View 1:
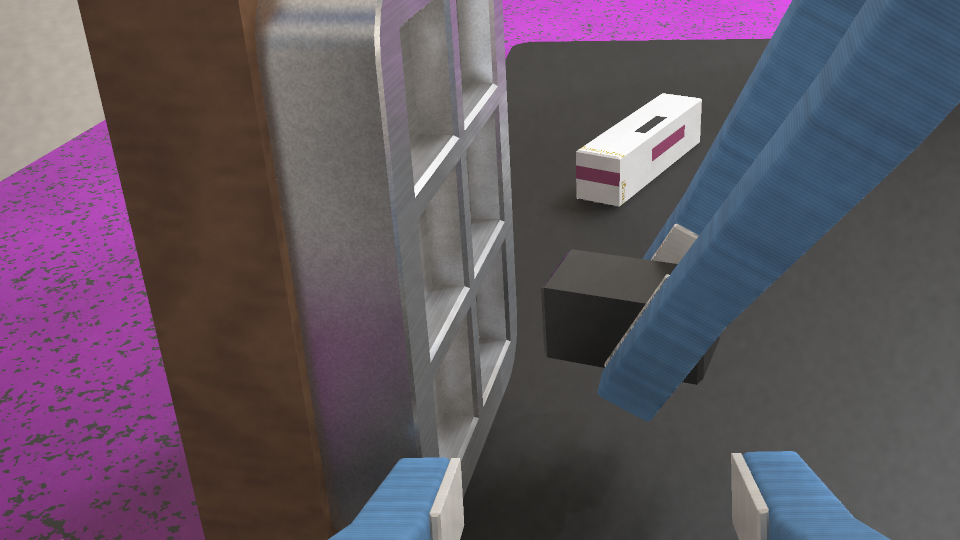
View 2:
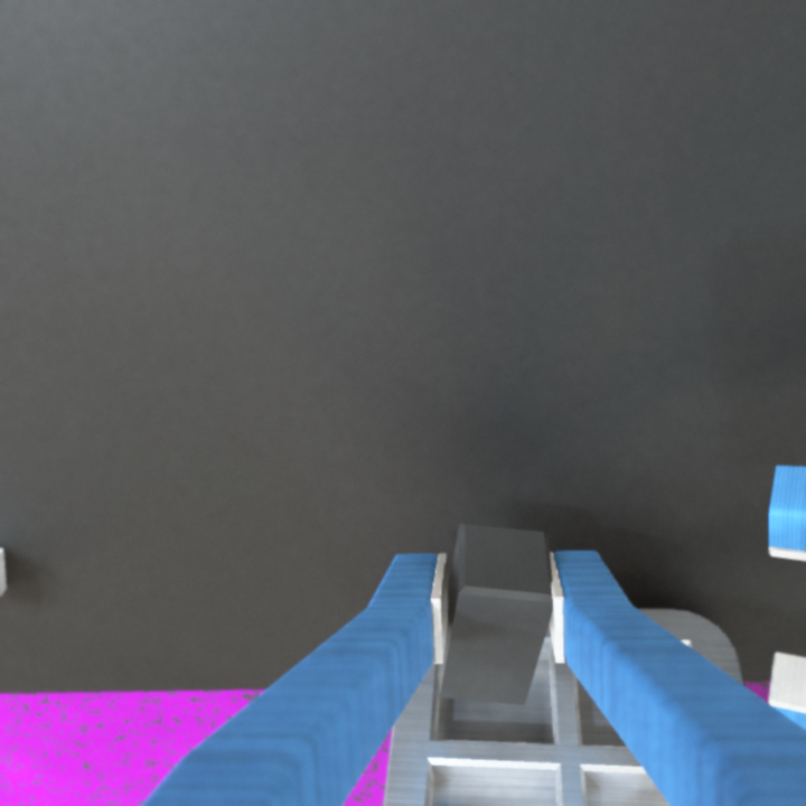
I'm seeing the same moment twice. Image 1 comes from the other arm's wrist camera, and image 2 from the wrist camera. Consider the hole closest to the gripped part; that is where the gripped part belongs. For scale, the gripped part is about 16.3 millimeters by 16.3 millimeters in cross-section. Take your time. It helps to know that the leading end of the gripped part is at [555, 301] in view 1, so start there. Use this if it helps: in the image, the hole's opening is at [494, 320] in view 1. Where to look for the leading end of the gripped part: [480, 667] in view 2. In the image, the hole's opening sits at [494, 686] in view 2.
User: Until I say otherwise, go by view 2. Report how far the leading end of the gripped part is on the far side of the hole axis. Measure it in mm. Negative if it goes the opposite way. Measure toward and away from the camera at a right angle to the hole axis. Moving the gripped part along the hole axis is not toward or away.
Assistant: -4.0
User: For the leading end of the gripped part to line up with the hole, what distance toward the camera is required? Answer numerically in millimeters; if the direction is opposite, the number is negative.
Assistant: -4.0
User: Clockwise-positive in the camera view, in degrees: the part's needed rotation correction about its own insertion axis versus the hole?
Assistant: 2°
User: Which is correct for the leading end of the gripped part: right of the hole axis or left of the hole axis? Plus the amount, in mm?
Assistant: left, 2.5 mm
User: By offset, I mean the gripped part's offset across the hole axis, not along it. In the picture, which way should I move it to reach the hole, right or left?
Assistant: right
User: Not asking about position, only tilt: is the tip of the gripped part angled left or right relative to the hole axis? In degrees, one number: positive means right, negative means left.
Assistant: -10
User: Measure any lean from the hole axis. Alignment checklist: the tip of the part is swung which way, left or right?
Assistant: left
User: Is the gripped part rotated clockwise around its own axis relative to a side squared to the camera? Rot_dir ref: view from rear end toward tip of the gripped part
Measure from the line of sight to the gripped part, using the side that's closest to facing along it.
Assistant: no
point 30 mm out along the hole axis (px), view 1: [640, 331]
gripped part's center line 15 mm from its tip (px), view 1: [626, 313]
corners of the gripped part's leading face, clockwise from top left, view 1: [565, 254], [567, 314], [544, 350], [541, 288]
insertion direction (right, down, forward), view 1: [-0.97, -0.06, 0.24]
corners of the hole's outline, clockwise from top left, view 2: [440, 638], [549, 640], [555, 741], [433, 737]
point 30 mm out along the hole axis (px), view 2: [490, 592]
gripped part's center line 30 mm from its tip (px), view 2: [504, 566]
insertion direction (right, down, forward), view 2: [0.09, 0.80, 0.59]
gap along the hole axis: 12.3 mm
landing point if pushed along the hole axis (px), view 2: [482, 703]
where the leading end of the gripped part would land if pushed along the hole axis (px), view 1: [496, 297]
